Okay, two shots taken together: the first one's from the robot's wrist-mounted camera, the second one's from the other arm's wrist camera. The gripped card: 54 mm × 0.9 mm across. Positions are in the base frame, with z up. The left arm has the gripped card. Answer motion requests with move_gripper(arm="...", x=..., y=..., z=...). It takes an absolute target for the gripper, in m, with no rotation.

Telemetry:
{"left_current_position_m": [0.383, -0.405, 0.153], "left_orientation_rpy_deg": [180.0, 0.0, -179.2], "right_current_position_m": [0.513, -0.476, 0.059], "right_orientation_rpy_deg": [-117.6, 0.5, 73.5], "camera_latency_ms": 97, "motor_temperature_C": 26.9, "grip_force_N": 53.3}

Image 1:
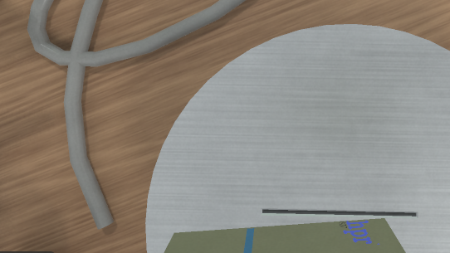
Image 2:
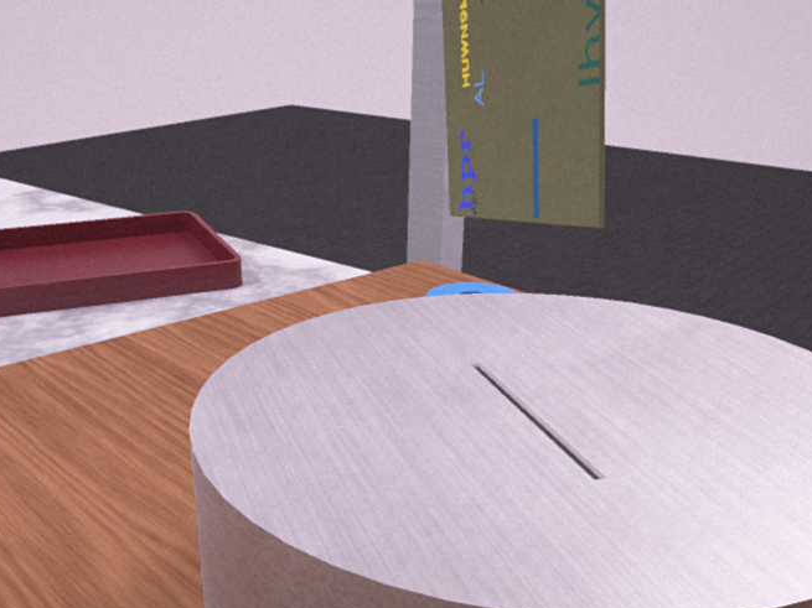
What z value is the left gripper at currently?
0.153

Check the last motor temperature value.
26.9 C

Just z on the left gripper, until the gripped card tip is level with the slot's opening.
move_gripper(arm="left", x=0.383, y=-0.405, z=0.110)
